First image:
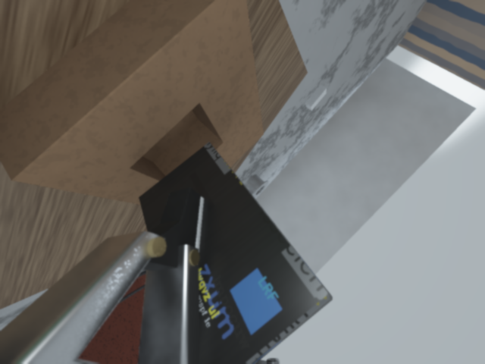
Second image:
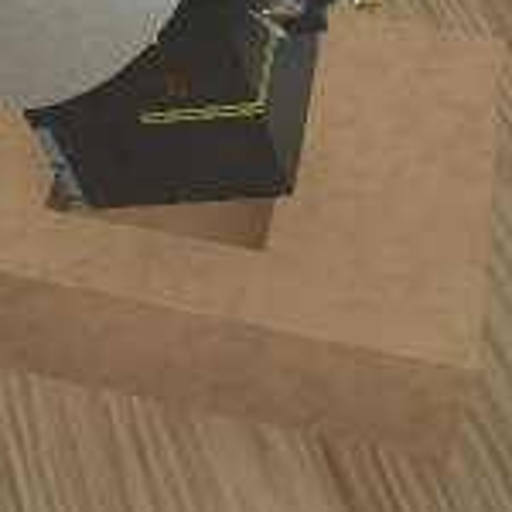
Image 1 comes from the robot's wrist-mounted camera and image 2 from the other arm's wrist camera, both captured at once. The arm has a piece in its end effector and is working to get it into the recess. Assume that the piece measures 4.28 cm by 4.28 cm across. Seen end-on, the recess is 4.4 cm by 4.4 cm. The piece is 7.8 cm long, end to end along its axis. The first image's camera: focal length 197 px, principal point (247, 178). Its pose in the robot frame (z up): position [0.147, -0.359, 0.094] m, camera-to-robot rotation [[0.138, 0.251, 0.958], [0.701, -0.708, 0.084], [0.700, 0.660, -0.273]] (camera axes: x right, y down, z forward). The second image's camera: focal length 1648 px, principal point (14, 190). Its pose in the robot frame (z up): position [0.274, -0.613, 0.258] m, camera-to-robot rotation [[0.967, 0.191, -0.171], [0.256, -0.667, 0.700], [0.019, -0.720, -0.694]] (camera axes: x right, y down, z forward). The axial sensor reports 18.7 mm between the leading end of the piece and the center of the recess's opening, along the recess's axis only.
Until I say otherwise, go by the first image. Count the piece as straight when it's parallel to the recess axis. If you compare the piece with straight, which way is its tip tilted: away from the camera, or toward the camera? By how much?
Away from the camera, 21 degrees

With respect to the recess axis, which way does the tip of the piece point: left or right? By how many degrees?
9° right

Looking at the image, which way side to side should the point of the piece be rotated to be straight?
Left

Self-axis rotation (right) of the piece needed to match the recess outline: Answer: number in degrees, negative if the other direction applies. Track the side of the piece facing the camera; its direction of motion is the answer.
0

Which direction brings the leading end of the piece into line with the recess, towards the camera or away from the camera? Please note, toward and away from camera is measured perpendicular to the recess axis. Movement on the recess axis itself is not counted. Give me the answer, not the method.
towards

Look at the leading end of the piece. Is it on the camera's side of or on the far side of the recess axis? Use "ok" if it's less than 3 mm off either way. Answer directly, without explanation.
far side
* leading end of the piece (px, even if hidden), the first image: (198, 188)
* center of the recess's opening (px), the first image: (186, 152)
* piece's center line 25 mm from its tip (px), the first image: (216, 220)
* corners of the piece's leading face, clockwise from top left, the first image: (141, 195), (208, 142), (241, 182), (191, 222)
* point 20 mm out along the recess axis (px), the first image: (208, 175)
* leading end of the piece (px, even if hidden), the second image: (201, 121)
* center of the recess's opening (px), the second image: (173, 156)
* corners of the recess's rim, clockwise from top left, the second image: (93, 71), (295, 108), (264, 252), (43, 208)
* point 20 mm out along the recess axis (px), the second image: (182, 81)
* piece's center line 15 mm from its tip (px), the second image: (177, 67)
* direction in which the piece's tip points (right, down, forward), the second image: [0.36, 0.65, 0.67]
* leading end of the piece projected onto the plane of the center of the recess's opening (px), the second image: (191, 191)
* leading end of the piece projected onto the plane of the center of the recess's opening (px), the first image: (178, 167)

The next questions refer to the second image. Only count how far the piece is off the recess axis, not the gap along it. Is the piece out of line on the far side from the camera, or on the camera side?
On the camera side, 10 mm.

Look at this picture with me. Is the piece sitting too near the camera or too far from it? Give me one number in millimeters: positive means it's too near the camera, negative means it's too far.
+10 mm
